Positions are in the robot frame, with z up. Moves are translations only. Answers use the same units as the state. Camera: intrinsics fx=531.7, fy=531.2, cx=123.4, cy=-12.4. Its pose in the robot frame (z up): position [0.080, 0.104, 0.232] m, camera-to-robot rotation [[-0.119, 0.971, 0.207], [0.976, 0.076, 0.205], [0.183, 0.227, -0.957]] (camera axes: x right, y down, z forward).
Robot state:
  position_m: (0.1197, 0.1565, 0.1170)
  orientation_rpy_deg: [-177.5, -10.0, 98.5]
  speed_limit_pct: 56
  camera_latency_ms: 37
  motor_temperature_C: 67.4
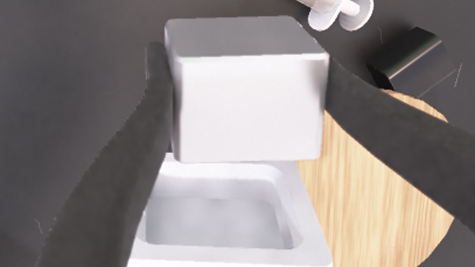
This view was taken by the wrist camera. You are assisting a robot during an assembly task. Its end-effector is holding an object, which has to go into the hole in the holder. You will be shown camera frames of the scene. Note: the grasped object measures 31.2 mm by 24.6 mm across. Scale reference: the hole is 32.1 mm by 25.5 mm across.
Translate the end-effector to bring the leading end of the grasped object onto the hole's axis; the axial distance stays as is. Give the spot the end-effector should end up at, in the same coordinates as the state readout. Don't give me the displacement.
(0.1207, 0.1506, 0.1192)

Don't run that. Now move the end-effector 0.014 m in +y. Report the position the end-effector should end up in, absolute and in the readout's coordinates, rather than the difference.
(0.1197, 0.1705, 0.1170)
